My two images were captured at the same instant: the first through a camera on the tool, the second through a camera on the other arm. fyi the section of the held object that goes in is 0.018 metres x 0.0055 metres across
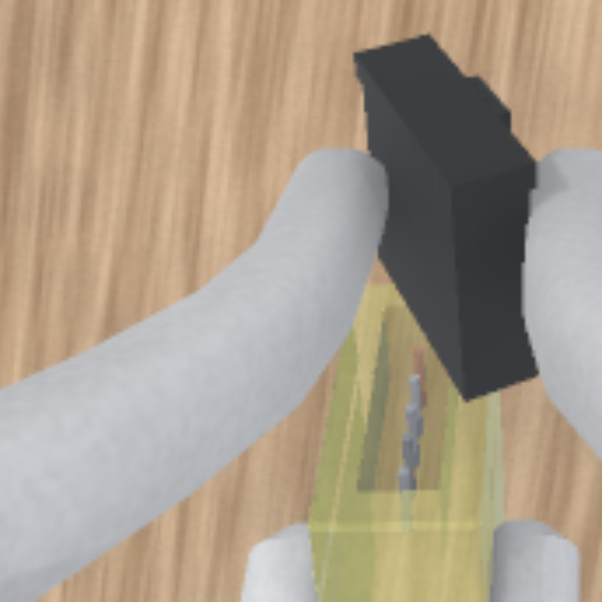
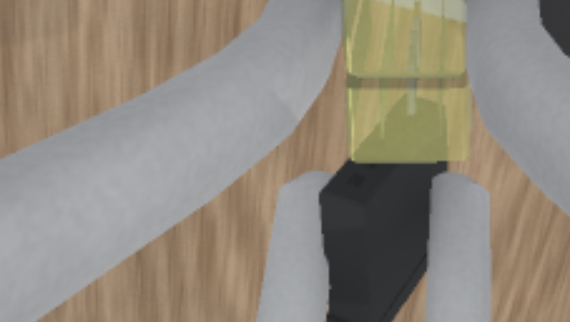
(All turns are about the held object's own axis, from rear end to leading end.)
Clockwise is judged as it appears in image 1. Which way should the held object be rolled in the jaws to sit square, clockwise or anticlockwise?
clockwise
